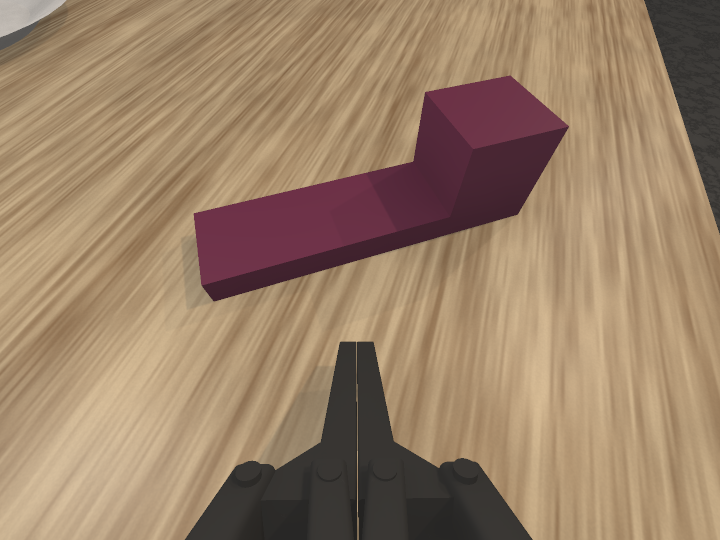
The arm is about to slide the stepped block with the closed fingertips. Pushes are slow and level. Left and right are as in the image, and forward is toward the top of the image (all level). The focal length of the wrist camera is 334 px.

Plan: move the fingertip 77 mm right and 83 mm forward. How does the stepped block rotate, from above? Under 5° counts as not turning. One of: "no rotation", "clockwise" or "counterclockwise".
counterclockwise
